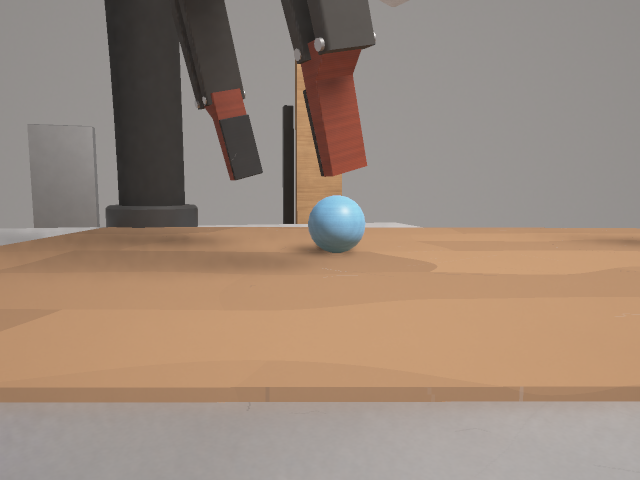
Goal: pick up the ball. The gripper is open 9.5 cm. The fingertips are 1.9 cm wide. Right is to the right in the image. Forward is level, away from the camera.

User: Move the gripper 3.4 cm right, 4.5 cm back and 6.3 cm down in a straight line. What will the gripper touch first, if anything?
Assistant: The table
